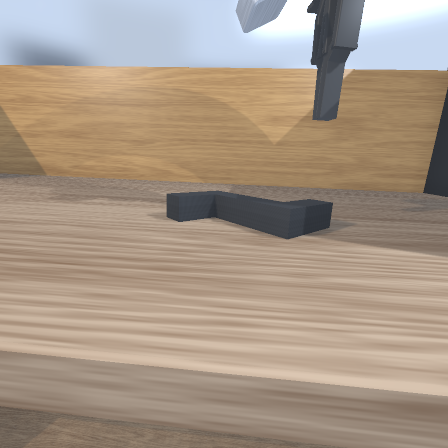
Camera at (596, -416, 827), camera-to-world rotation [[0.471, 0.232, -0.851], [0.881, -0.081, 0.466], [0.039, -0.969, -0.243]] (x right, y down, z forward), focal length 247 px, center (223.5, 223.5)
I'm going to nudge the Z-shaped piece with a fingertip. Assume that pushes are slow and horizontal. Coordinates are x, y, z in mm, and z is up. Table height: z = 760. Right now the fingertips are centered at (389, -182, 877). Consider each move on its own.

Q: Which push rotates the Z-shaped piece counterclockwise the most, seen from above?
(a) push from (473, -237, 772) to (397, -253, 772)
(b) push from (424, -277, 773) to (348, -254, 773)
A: (b)

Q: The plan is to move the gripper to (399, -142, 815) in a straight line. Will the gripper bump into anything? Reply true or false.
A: false

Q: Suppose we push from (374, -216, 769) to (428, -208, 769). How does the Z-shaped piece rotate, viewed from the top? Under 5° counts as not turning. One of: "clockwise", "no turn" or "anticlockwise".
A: clockwise
